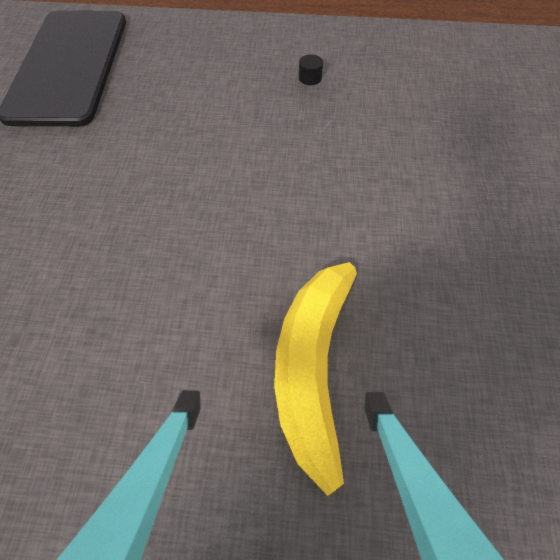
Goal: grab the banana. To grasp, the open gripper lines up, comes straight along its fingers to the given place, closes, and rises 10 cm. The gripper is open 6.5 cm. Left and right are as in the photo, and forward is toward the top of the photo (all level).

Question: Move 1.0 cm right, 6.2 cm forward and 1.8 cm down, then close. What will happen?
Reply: The fingers miss it, and close on air.

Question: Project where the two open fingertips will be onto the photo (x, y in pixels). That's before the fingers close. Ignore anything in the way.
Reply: (236, 286) and (366, 287)

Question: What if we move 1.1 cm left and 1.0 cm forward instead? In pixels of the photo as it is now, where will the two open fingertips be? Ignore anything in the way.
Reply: (175, 374) and (334, 376)

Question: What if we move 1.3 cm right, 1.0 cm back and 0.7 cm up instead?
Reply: (231, 421) and (406, 423)

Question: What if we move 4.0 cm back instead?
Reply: (190, 513) and (375, 515)

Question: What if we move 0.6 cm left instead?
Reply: (184, 400) and (348, 401)
